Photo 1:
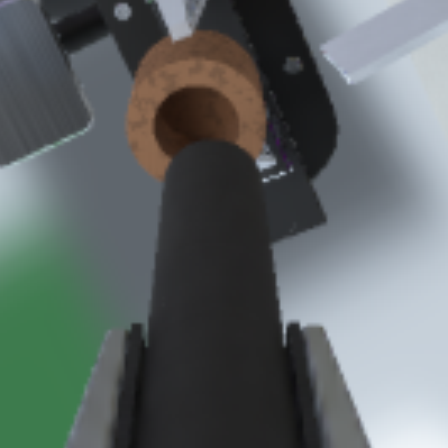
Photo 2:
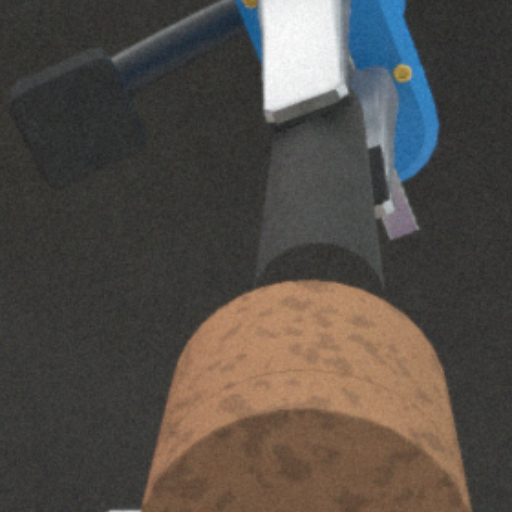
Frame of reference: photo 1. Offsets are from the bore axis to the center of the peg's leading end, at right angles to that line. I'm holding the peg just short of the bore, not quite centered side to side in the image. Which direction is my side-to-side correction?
Leftward.
